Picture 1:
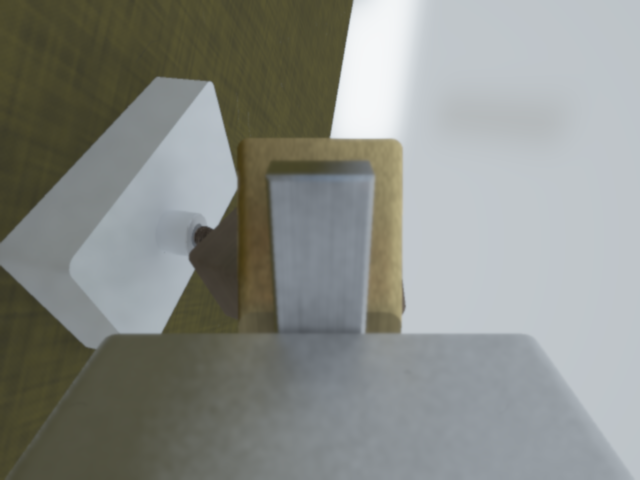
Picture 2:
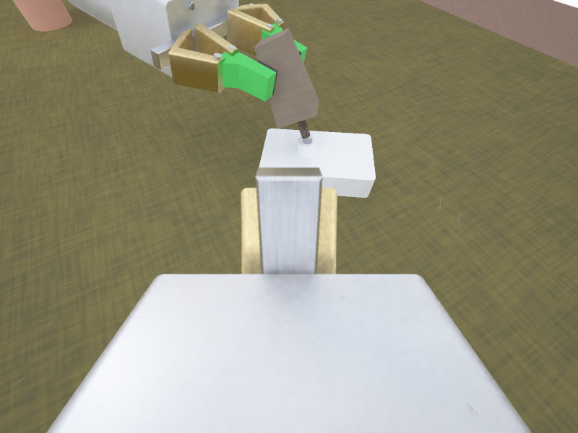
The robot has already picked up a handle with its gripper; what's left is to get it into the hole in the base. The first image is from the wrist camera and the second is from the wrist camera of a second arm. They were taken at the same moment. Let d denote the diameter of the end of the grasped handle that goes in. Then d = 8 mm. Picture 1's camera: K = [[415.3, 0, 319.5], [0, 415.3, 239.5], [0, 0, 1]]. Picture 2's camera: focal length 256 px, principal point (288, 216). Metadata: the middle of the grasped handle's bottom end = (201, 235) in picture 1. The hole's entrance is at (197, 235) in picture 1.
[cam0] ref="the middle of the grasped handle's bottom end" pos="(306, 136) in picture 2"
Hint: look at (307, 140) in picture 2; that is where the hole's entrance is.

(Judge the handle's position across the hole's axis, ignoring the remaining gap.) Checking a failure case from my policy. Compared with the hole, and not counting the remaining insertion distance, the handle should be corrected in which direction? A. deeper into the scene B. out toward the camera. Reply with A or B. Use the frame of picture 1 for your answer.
A
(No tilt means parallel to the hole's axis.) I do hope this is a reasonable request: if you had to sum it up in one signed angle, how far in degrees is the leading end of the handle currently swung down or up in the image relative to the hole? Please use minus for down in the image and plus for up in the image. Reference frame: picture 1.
+11°
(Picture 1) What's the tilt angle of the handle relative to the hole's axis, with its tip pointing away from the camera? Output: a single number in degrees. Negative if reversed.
22
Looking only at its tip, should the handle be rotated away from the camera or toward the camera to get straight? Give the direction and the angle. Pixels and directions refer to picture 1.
Toward the camera, 22°
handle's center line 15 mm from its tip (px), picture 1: (229, 248)
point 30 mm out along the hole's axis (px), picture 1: (273, 247)
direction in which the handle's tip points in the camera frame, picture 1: [-0.80, -0.30, 0.52]
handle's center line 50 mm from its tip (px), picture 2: (285, 77)
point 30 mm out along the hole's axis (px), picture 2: (309, 109)
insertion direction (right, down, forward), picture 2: [0.01, 0.56, 0.83]
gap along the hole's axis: 3 mm
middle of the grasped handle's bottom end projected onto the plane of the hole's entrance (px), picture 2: (306, 139)
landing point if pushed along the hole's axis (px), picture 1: (194, 234)
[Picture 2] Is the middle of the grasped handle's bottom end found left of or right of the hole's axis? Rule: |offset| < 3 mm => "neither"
neither
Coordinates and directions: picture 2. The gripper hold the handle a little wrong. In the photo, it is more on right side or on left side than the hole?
Left side
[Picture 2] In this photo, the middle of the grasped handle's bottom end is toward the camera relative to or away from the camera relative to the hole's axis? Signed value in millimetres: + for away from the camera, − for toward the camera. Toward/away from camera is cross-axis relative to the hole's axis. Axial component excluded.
2
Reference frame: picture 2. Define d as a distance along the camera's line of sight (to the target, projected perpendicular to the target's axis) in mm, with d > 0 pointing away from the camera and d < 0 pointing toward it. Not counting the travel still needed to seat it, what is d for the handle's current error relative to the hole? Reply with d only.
2
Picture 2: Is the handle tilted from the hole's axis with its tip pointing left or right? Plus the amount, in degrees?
right, 21°
